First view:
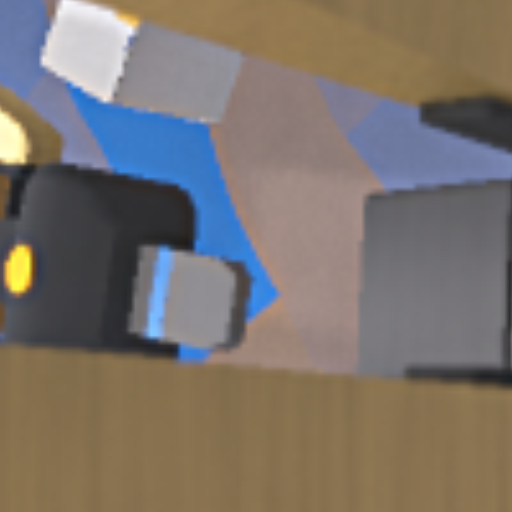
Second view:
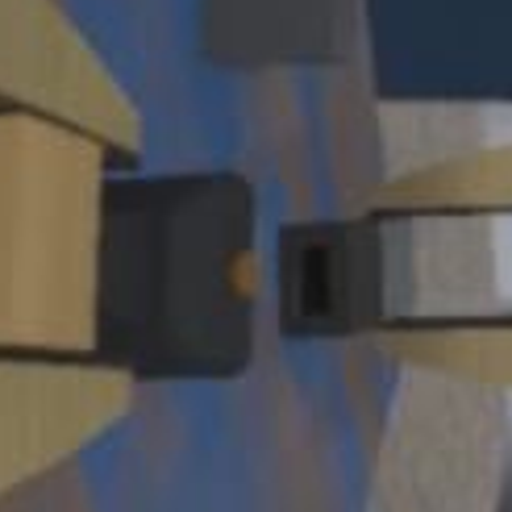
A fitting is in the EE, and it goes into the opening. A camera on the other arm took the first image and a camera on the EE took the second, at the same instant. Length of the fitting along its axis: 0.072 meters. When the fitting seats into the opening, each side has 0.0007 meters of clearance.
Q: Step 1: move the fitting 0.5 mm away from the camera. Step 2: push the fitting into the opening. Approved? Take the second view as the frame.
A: Not yet. That move goes the wrong way. Swing the fitting's rear end 10° down in the image, pivoting on its tip. Move the fitting 0.5 mm toward the camera. Then push it straight in.
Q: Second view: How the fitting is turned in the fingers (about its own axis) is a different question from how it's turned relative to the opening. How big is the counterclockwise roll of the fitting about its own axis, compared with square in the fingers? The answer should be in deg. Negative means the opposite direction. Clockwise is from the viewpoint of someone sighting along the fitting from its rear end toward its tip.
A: 0
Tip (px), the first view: (239,309)
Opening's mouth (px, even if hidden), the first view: (400,294)
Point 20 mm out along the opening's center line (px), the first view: (266,304)
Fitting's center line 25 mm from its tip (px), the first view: (112,282)
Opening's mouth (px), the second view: (313,281)
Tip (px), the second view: (251,296)
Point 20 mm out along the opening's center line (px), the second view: (267,291)
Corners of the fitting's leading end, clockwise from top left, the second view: (243,272), (260,272), (259,320), (242,321)
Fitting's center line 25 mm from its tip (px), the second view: (172,279)
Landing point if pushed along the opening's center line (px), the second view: (310,282)
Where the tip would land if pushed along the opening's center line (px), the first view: (403,297)
